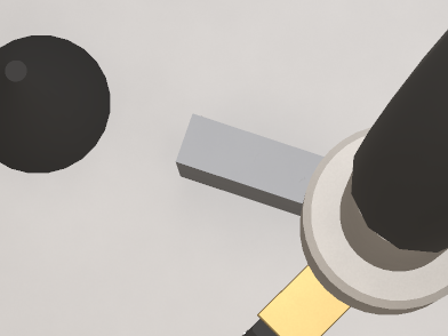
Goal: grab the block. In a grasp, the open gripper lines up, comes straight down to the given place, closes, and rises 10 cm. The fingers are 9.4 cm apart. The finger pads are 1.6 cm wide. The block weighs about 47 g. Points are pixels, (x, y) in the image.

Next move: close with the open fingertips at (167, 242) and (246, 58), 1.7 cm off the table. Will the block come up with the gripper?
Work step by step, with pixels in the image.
Way in: clear.
The fingers overlap it by 1.8 cm from their tips.
Width at the pads: 2.3 cm
Once gripped, the pads press on it head-on.
Weight: about 47 g
Center of mass: (252, 167), 2.3 cm horizontally from the middle of where it's gripped
The pads can hold that.
Answer: Yes
